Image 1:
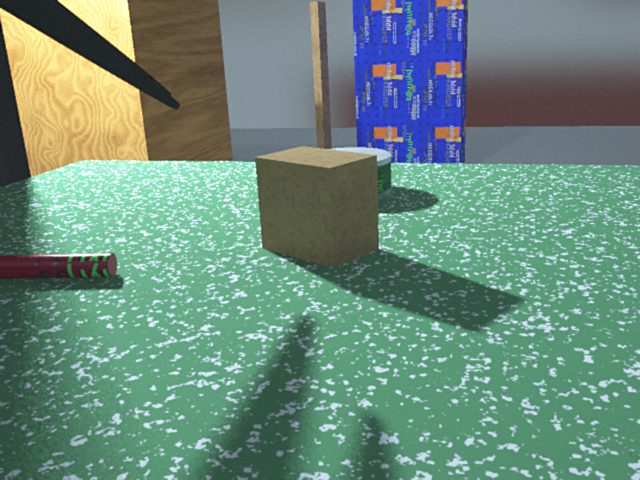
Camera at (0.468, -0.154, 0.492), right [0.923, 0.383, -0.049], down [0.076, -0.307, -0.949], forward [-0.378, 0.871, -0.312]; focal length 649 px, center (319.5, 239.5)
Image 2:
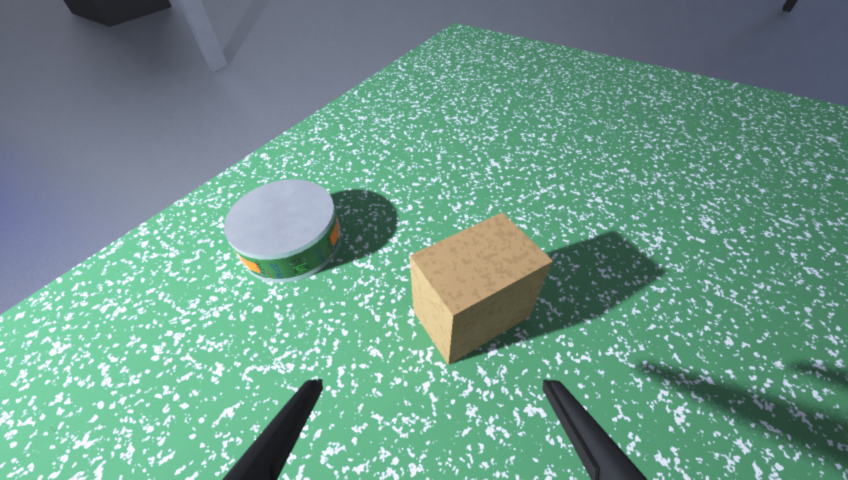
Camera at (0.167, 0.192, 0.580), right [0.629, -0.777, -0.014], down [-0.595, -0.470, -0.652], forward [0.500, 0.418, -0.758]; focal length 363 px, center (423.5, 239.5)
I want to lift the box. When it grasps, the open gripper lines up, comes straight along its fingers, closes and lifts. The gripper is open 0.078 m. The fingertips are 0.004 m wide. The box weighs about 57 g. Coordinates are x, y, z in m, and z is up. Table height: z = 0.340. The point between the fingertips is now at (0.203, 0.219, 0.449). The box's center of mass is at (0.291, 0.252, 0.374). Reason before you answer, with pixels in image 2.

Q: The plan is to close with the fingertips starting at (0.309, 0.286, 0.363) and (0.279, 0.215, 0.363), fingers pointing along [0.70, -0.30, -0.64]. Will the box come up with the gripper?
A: Open fingertips: (448, 256) and (511, 342)
Their height above the table: 0.023 m
Way in: clear.
The fingers overlap it by 0.053 m from their tips.
Width at the pads: 0.048 m
Once gripped, the pads press on it head-on.
Weight: about 57 g
Center of mass: (475, 288)
The pads can hold that.
Answer: Yes.
